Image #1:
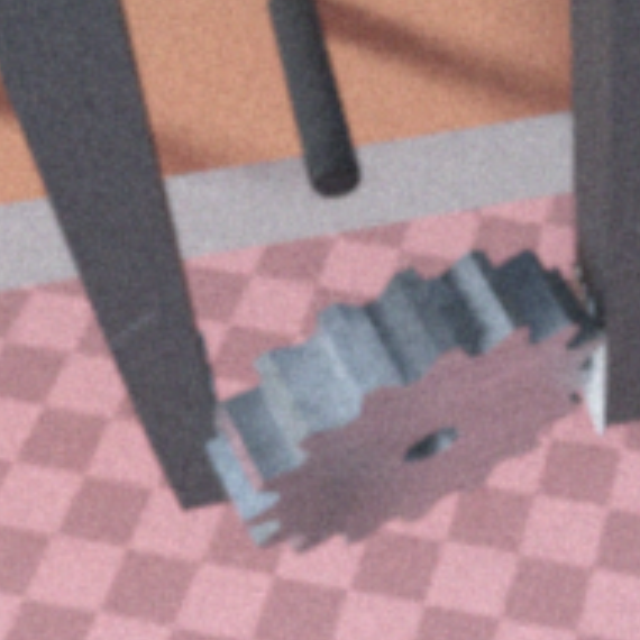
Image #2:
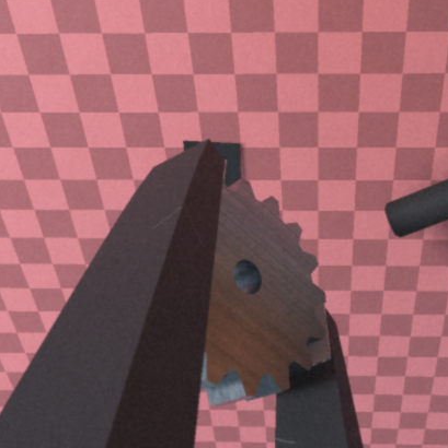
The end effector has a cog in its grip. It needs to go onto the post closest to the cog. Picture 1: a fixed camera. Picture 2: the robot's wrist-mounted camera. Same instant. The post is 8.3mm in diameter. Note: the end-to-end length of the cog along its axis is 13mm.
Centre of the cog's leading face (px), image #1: (390, 370)
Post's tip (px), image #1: (336, 182)
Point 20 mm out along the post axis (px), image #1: (360, 274)
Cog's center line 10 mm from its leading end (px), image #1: (422, 428)
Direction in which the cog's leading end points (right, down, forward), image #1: [-0.49, -0.82, 0.31]
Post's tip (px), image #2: (390, 221)
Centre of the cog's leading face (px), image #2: (248, 276)
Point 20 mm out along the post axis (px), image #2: (311, 252)
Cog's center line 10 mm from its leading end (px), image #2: (222, 288)
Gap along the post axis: 37.9 mm
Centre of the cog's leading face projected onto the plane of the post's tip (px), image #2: (391, 220)
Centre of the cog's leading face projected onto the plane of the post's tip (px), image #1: (343, 187)

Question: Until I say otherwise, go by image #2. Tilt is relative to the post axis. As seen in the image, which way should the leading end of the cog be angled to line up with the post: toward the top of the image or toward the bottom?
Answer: bottom

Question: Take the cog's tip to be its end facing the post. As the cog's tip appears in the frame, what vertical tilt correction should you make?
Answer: Tip tilted down

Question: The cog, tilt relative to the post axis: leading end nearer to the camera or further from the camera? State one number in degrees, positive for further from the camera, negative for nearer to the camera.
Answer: -21

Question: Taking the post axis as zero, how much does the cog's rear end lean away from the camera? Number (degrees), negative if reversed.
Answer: +21

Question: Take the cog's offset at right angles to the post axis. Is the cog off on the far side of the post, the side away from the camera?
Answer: Yes

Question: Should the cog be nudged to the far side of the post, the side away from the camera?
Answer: No
